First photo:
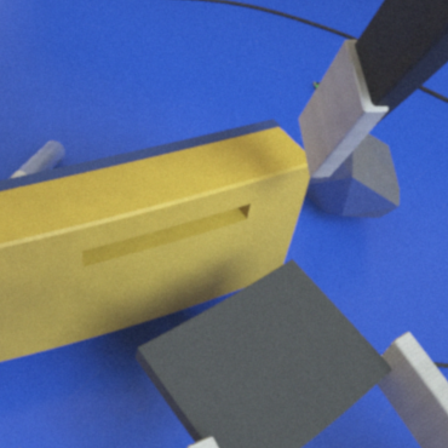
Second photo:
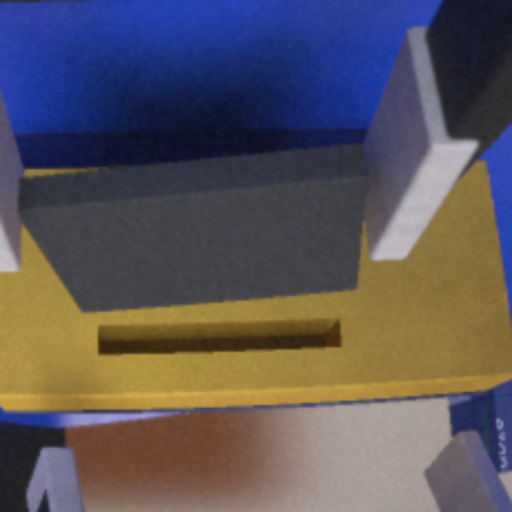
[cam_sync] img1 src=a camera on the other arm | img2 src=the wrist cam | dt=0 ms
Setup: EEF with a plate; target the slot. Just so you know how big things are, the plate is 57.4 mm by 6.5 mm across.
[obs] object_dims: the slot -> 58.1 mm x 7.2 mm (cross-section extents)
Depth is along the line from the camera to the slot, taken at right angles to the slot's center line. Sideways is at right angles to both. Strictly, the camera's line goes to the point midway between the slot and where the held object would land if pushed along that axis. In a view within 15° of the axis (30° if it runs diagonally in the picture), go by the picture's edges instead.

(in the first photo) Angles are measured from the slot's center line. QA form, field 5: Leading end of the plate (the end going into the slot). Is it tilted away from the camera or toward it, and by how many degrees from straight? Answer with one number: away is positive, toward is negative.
-12°
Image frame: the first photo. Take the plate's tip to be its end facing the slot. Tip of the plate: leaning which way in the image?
Left
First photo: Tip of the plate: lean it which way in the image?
Right
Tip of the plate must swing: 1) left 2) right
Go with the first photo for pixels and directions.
2
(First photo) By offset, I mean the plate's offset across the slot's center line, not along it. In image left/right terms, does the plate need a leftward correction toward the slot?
Yes
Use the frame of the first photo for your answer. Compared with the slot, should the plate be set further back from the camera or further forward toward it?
Further forward
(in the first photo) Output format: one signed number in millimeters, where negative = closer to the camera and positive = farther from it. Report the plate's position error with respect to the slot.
5.3
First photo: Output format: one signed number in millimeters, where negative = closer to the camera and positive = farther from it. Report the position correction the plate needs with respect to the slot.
-5.3
